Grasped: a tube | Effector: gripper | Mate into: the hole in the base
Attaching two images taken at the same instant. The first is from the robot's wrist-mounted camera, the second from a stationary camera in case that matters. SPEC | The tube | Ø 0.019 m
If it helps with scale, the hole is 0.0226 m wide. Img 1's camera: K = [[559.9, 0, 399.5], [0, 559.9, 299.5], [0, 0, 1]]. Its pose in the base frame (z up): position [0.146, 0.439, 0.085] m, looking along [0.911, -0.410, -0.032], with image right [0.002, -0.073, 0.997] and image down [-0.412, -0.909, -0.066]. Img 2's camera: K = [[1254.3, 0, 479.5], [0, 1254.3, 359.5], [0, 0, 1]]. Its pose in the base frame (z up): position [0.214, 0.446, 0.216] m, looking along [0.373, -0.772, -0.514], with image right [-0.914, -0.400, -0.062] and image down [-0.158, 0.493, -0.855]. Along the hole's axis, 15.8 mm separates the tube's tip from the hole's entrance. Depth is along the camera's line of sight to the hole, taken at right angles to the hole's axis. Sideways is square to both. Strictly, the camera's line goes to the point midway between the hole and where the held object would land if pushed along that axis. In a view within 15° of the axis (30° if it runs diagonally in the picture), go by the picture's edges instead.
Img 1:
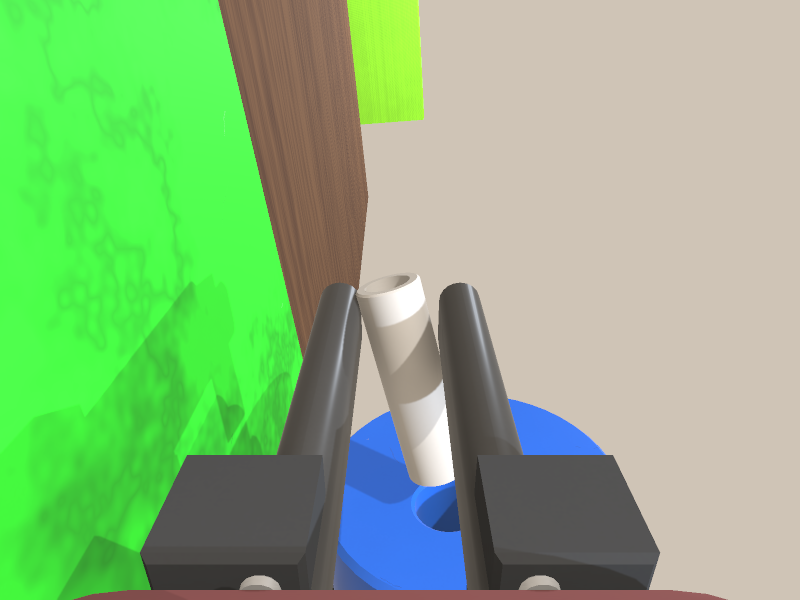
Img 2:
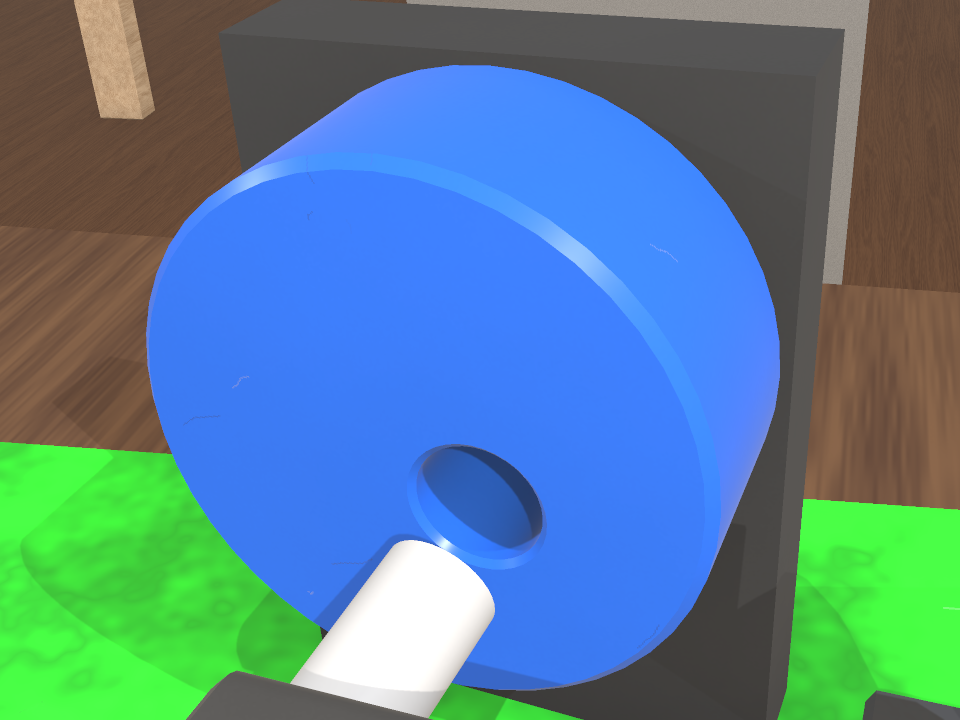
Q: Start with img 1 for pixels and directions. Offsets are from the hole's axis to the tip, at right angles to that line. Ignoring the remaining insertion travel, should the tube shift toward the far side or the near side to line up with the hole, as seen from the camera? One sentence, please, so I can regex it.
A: It should shift toward the far side.
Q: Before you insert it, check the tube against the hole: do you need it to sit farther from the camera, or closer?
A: Farther
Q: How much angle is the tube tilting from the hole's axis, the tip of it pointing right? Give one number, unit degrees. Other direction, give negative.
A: 11
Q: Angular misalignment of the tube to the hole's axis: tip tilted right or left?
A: right
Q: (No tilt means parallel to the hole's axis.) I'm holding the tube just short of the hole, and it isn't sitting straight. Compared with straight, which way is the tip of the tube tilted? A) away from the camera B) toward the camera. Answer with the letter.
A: B
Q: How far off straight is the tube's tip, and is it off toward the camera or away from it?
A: 7°, toward the camera
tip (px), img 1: [437, 467]
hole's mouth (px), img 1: [448, 502]
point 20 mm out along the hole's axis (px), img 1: [446, 454]
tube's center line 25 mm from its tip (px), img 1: [418, 398]
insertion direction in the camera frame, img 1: [0.07, 0.91, 0.41]
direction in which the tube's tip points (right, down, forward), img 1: [0.25, 0.92, 0.29]
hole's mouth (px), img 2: [475, 508]
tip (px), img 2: [441, 584]
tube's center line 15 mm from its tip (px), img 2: [389, 659]
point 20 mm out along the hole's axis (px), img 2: [421, 586]
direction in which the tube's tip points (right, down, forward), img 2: [0.49, -0.62, 0.62]
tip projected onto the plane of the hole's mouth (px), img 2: [482, 523]
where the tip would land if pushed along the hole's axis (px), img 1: [440, 505]
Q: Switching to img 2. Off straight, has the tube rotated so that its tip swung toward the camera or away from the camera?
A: Toward the camera
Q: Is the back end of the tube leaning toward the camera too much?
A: No
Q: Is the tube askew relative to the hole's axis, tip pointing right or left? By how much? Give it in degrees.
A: 1 degree right
